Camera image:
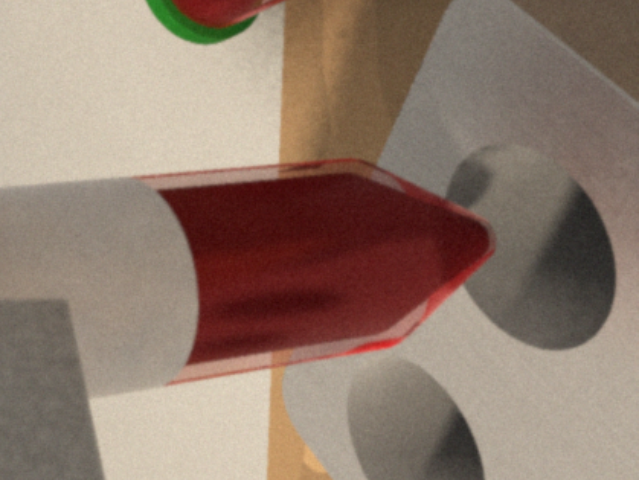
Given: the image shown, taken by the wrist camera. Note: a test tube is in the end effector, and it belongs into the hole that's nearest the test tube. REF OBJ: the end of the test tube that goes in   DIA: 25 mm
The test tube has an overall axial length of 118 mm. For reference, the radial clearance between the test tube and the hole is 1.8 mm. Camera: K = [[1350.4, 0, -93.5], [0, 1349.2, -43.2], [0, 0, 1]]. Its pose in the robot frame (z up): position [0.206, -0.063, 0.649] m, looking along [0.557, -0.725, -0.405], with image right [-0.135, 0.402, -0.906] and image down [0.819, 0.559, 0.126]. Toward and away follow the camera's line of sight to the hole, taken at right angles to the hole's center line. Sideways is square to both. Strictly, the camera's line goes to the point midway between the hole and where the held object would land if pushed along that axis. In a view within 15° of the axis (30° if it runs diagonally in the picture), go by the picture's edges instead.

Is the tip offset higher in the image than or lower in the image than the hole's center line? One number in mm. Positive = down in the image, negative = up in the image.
-2.8

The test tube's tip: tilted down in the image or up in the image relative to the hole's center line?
down

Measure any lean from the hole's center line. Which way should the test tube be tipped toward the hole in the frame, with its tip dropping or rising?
rising

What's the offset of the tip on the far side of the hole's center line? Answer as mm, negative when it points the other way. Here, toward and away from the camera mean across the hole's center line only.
+4.2

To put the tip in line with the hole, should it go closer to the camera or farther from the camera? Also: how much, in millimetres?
closer, 4.2 mm

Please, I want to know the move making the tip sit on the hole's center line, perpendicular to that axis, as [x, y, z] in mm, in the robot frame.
[-2.0, 4.6, 0.0]

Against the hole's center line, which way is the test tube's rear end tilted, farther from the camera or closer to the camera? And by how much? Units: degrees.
closer, 4.7°

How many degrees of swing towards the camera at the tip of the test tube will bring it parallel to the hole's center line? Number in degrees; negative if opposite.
+4.7

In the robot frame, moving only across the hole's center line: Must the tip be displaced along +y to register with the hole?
yes

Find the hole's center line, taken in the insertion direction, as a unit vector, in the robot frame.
[0.00, 0.00, -1.00]

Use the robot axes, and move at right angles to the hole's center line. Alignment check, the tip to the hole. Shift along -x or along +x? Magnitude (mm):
-x, 2.0 mm

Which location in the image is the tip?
(478, 237)

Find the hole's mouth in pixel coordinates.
(524, 246)

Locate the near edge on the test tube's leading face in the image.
(495, 232)

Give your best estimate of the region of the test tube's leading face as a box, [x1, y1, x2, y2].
[460, 215, 496, 260]

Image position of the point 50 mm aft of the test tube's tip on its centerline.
(189, 274)

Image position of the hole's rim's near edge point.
(604, 223)

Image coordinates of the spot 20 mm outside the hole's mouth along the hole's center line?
(414, 278)

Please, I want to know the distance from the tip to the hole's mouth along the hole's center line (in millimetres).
3.2 mm

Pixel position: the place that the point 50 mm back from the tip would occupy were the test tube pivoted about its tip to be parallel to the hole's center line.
(183, 321)

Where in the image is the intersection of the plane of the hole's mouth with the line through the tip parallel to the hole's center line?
(494, 232)
